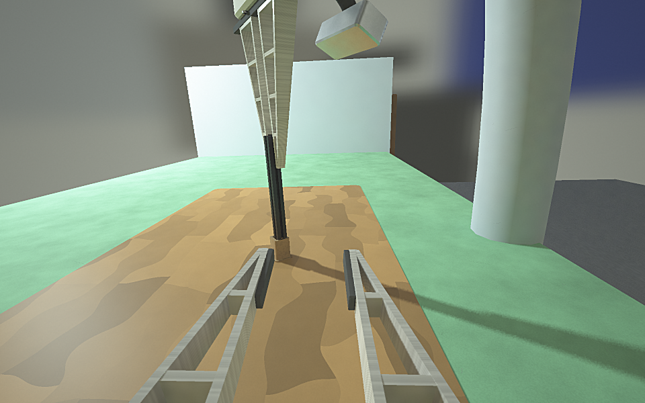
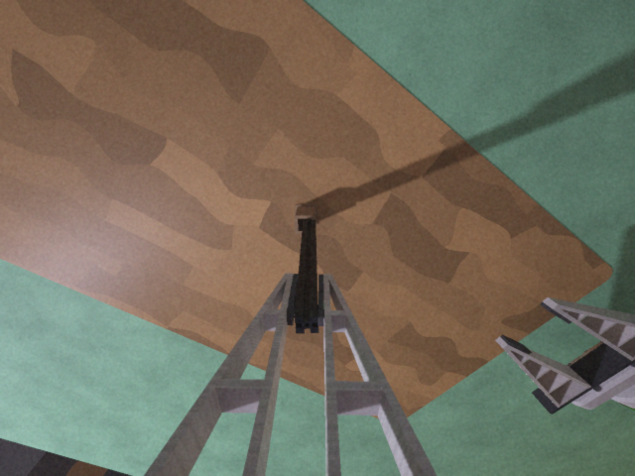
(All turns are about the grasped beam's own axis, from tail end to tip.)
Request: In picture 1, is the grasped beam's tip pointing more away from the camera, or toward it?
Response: away
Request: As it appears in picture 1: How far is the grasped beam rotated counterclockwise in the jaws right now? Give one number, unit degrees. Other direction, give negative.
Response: +2
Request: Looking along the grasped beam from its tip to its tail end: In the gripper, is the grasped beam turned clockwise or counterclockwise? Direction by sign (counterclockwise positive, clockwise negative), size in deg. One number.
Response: -2
